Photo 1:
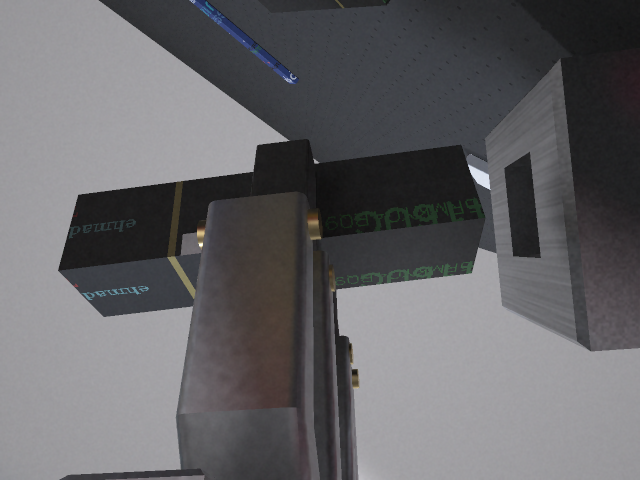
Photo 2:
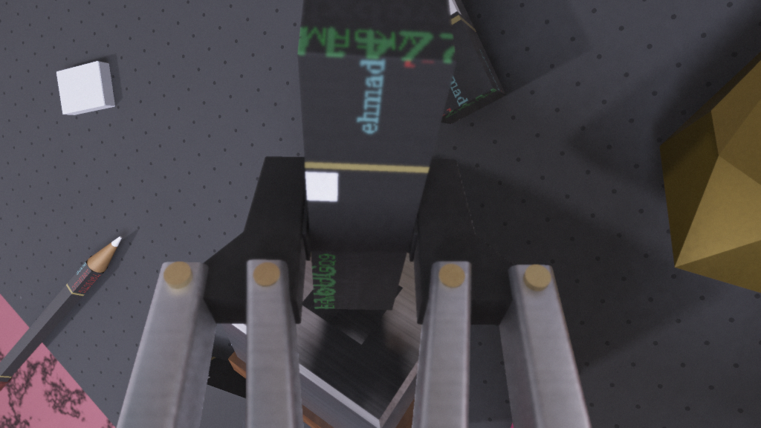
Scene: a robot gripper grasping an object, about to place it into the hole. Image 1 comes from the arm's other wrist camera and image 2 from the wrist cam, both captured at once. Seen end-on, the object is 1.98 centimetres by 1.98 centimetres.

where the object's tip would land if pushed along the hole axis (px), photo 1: [520, 204]
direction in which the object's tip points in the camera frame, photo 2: [-0.08, 0.53, 0.85]
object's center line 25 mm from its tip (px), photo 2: [358, 226]
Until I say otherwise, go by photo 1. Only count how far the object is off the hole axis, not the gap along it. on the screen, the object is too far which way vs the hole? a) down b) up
b
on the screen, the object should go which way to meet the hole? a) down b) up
a
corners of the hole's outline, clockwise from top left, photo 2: [344, 252], [403, 287], [361, 344], [300, 304]
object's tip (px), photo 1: [466, 210]
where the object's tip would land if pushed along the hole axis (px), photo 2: [354, 293]
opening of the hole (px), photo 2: [352, 295]
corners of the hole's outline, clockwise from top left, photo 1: [504, 168], [529, 151], [540, 258], [513, 256]
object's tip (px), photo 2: [354, 274]
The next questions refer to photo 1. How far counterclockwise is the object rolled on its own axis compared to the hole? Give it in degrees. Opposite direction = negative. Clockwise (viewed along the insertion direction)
35
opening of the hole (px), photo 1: [520, 208]
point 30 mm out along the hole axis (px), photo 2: [351, 238]
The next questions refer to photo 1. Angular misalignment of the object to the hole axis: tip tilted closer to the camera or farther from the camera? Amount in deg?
4° farther
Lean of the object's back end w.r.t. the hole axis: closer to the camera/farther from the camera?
closer
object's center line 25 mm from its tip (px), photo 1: [351, 224]
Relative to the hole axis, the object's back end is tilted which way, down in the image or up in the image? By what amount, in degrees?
1° down
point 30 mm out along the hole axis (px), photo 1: [379, 223]
